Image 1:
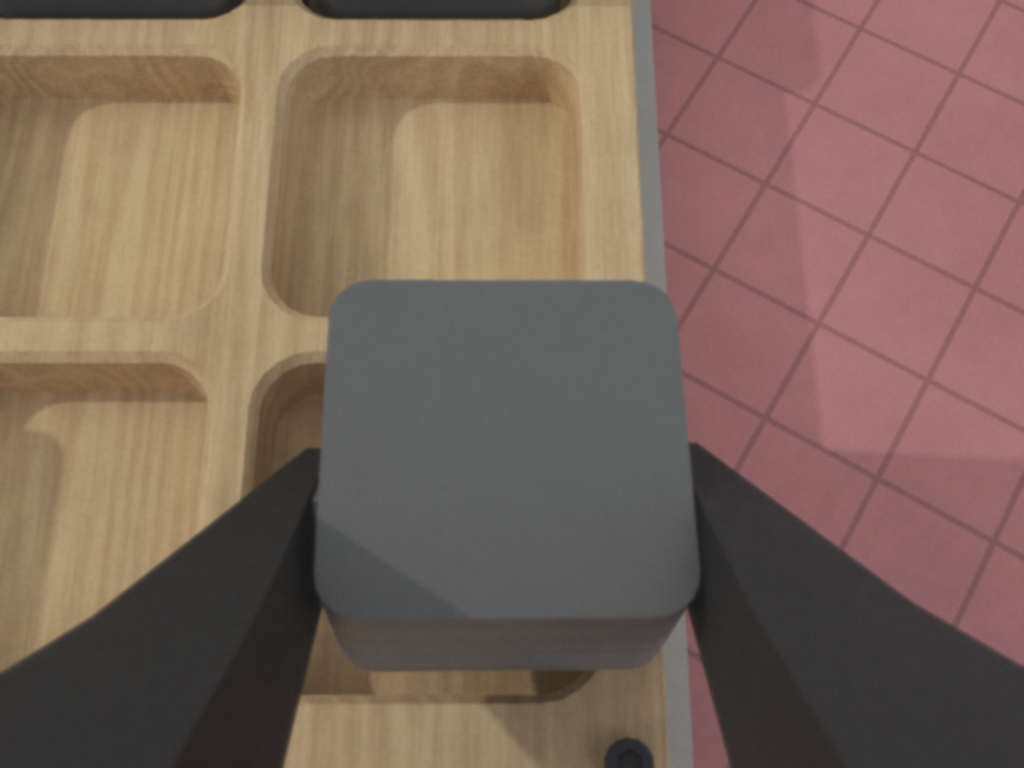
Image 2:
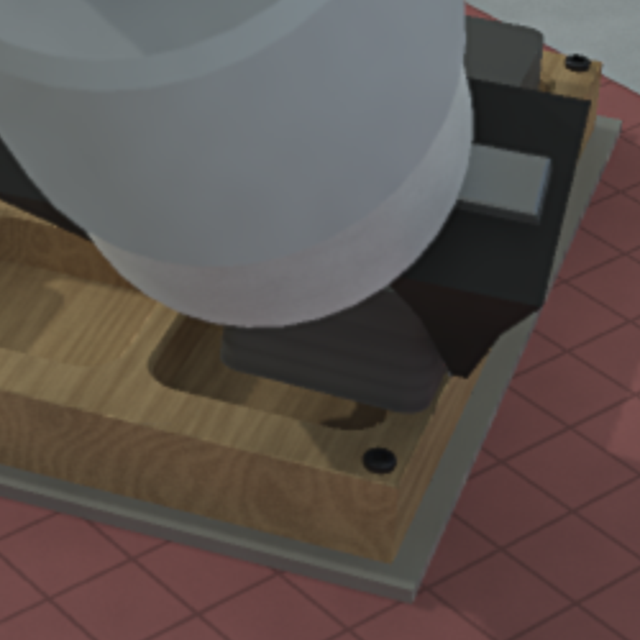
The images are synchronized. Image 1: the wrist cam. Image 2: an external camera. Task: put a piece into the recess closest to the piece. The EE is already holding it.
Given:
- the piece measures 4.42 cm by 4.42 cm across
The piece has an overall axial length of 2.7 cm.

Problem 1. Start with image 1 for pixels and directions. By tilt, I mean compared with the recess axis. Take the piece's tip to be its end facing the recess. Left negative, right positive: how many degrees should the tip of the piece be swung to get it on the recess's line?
2.3°
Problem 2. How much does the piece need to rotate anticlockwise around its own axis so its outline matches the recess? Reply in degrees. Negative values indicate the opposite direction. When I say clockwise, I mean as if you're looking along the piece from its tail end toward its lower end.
-0.9
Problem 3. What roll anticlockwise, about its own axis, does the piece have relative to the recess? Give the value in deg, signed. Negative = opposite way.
+0.9
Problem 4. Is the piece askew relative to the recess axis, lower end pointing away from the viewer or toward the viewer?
Toward
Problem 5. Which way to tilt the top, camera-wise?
Toward the camera.
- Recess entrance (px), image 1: (420, 517)
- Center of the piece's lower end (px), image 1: (500, 512)
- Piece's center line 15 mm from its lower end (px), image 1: (503, 473)
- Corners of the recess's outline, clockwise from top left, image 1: (261, 359), (588, 359), (597, 693), (232, 693)
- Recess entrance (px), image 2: (293, 341)
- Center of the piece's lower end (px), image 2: (346, 339)
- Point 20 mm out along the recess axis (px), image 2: (298, 261)
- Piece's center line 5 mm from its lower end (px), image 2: (349, 318)
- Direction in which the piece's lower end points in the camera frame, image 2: [-0.07, 0.90, 0.43]
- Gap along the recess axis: 4 mm
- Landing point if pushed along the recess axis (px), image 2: (345, 355)
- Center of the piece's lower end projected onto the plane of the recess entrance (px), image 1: (500, 520)
